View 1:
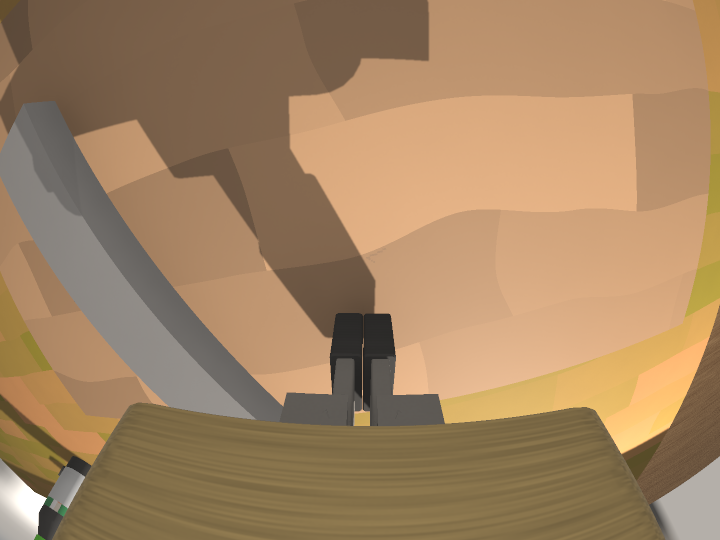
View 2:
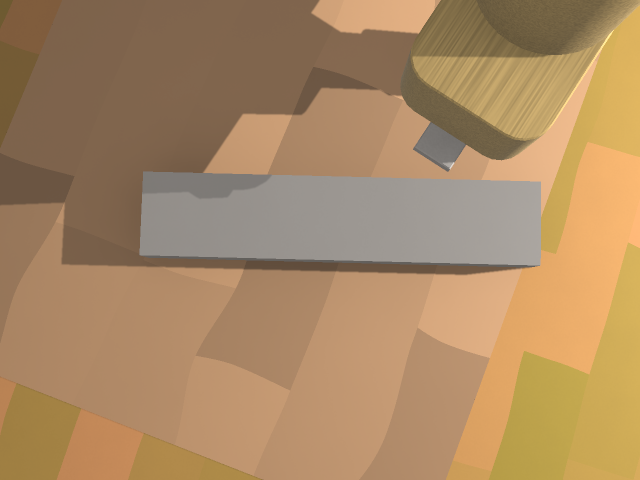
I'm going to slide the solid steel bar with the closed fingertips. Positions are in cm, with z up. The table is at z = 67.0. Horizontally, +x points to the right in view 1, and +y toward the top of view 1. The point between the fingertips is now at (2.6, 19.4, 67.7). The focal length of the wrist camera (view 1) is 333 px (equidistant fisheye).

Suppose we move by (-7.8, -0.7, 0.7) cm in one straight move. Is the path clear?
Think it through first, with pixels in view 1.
Path of the gripper's tip: (363, 341) to (172, 356)
Height above the table: 0.7 cm to 1.4 cm
After 4.8 cm, a finger hits the solid steel bar at (219, 386).
Answer: No.
